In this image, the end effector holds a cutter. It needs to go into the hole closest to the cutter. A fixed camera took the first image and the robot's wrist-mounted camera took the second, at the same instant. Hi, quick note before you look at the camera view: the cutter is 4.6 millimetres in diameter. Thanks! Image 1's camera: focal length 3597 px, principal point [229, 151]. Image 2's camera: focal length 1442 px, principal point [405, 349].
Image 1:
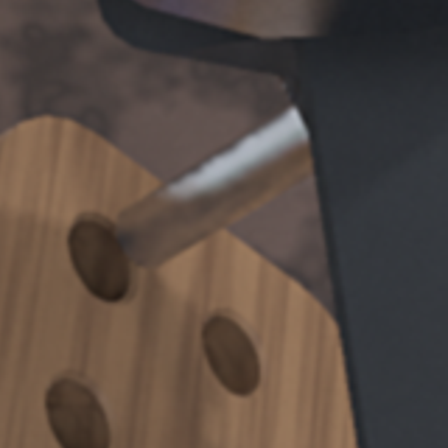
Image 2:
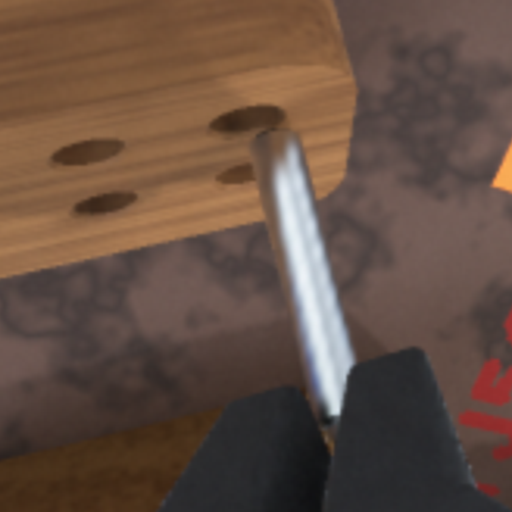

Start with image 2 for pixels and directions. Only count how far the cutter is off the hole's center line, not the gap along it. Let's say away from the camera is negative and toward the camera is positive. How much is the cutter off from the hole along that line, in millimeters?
-1.9 mm
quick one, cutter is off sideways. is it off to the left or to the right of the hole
to the right
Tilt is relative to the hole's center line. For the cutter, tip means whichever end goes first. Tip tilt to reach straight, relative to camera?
5° toward the camera.
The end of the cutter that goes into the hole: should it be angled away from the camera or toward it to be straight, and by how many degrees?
Toward the camera, 5°
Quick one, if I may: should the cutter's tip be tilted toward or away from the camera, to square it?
Toward
